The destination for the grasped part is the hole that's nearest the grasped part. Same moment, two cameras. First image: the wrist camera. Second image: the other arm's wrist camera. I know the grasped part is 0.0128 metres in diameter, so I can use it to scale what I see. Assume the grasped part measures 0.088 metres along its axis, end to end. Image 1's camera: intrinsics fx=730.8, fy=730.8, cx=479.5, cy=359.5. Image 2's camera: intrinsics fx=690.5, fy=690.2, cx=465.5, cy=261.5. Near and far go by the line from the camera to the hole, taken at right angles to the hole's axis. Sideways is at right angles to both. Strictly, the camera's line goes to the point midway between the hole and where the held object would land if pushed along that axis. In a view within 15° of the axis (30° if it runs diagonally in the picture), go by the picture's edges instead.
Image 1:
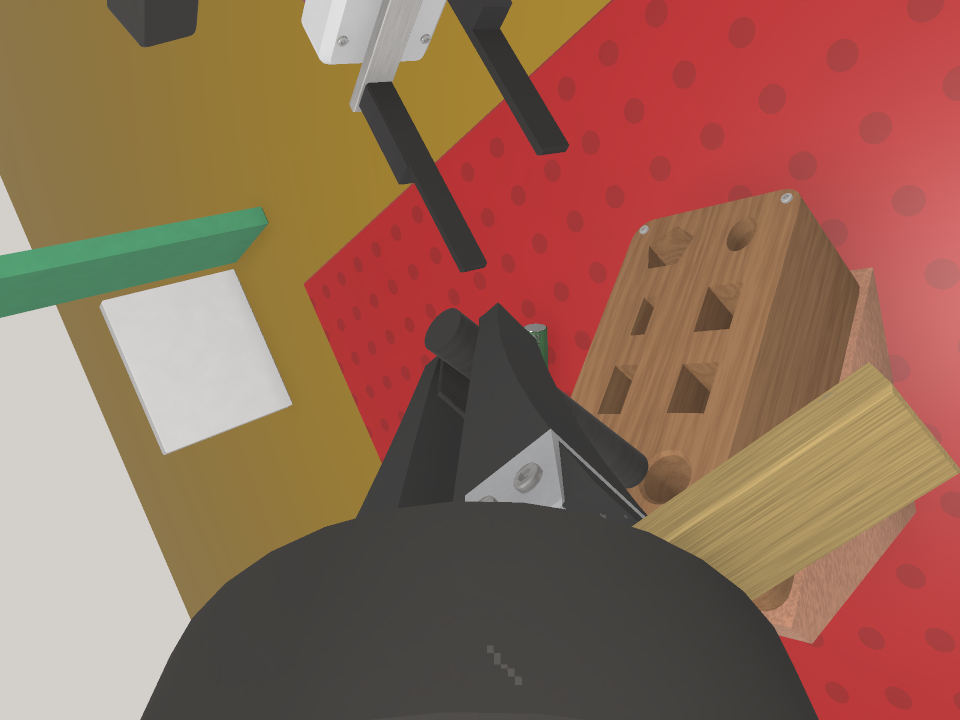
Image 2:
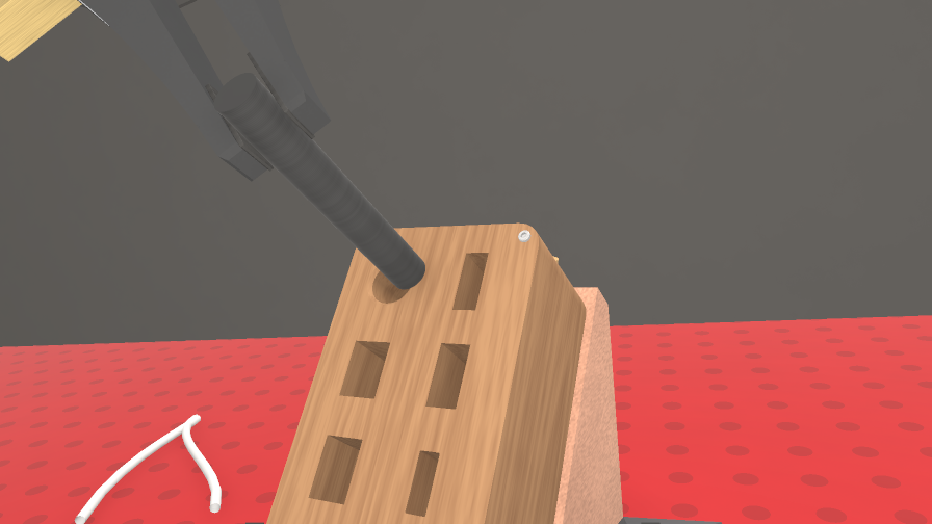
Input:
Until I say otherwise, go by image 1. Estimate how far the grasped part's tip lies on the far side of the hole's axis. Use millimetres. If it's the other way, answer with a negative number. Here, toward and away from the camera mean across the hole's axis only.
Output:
+8.5

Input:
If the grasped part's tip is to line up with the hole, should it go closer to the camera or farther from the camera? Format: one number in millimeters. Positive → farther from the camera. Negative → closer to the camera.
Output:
-8.5

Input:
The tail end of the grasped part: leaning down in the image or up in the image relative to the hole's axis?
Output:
Down

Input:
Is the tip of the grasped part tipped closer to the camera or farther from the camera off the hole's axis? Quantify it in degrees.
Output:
Farther, 2 deg

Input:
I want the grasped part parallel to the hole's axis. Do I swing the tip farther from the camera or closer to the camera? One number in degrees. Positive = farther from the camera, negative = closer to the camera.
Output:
-2
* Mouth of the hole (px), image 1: [664, 476]
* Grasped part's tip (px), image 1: [631, 470]
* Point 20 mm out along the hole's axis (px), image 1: [629, 447]
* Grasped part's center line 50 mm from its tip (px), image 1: [535, 398]
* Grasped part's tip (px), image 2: [409, 273]
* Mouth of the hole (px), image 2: [390, 280]
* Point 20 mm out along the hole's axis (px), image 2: [360, 253]
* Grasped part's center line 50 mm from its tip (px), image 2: [324, 185]
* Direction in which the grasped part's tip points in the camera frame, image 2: [0.42, 0.52, 0.74]
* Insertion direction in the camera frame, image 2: [0.42, 0.48, 0.77]
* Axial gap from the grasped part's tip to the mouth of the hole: 4.4 mm
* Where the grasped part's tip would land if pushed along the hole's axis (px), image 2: [415, 279]
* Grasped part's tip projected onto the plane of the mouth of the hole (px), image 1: [638, 476]

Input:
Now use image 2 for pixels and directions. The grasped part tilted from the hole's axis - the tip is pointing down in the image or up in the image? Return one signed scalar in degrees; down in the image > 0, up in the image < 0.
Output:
+2

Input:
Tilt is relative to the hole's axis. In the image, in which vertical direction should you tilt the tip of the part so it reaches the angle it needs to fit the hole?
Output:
Up
